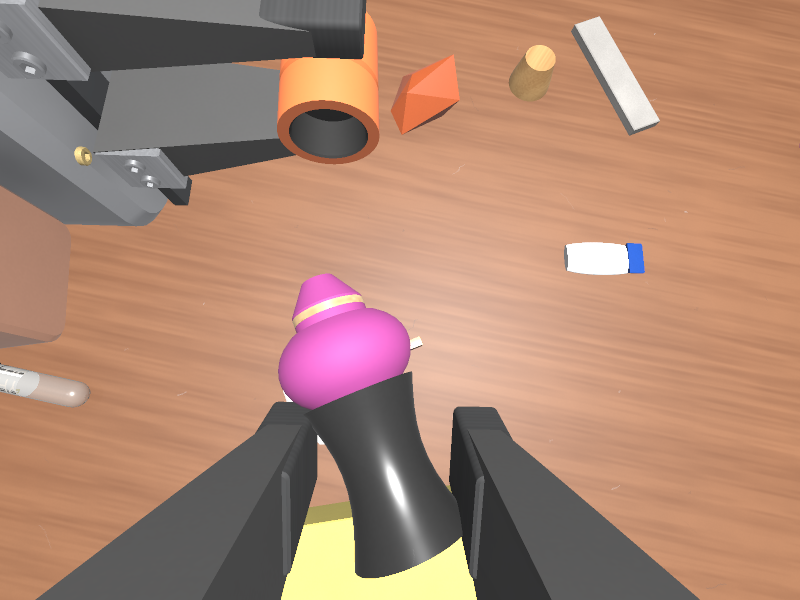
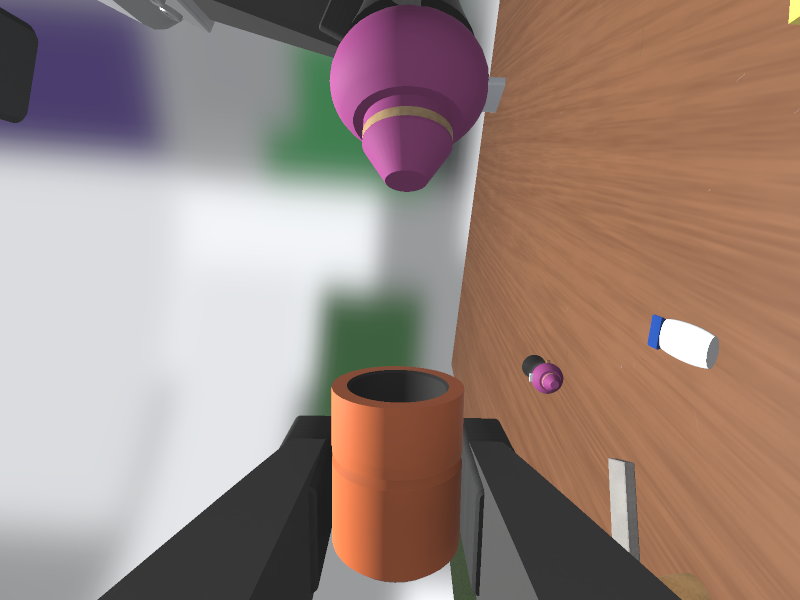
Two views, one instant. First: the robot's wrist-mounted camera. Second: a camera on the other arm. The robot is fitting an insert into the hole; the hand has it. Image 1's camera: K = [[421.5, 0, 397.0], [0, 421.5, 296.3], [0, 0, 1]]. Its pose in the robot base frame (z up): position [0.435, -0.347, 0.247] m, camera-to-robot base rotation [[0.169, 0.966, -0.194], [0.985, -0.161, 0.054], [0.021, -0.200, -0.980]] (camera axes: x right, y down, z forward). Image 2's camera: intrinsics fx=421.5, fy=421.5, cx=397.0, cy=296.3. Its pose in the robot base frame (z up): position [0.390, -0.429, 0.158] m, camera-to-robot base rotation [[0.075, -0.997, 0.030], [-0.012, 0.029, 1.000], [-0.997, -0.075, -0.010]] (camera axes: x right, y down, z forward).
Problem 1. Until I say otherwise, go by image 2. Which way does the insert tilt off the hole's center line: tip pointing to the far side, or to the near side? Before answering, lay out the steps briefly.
If it were straight, the insert would be seen about 99° from end-on
It's seen about 119° from end-on
Its tail end leans 119 - 99 = 20° to the far side, so its tip points to the near side
So: Near side
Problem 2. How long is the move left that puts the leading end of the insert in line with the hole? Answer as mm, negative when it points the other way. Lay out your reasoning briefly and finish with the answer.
Tip at (406, 181), hole at (397, 384)
Gap along the axis ≈ 35.9 mm
Pushed straight in, it lands at (402, 388)
Its miss has a component of 4.9 px right
Scale that way ≈ 5.54 px/mm
Offset = 4.9 / 5.54 = 0.9 mm
So: +0.9
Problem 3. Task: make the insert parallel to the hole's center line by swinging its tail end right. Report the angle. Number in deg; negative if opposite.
-1
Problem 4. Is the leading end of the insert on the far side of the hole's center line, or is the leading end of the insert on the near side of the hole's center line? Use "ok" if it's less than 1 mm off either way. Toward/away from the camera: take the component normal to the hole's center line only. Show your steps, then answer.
Image 2: tip at (406, 181), hole at (397, 384)
Image 1: tip at (317, 281), hole at (329, 135)
Let g be the gap along the axis, d the offset away from image 2's camera, and s the offset to the right in image 2
s ≈ 0.9 mm
In image 2 it looks 33.4 mm out along the axis: 0.95 g + 0.31 d = 33.4
In image 1 it looks -2.0 mm across the axis (right is positive): 0.99 d + 0.13 s = -2.0
Solving: g = 35.9 mm, d = -2.1 mm
So: Near side
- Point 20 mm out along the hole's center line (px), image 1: (327, 212)
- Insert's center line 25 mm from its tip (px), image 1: (357, 390)
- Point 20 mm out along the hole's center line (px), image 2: (399, 275)
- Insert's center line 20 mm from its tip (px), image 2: (409, 80)
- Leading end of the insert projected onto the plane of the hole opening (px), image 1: (320, 138)
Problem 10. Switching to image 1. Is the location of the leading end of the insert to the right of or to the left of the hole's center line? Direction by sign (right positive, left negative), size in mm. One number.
-2.0
